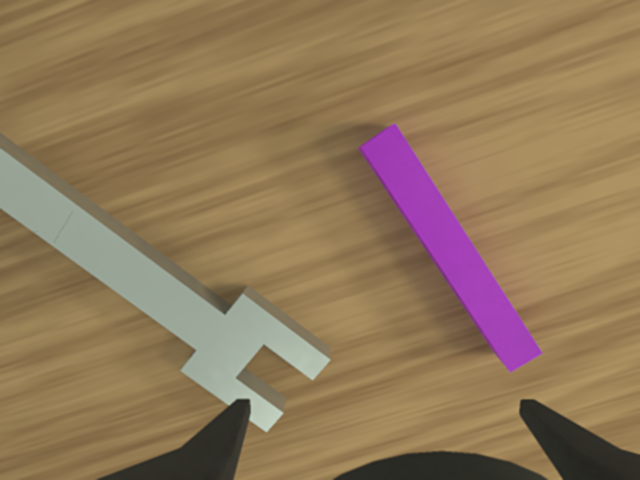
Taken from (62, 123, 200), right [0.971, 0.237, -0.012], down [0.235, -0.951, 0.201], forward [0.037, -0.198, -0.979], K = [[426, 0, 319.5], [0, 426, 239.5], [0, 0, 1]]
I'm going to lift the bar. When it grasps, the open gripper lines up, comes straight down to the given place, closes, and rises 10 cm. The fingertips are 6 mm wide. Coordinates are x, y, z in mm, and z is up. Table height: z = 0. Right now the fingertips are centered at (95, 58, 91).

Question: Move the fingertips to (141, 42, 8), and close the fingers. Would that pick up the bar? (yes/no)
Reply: no
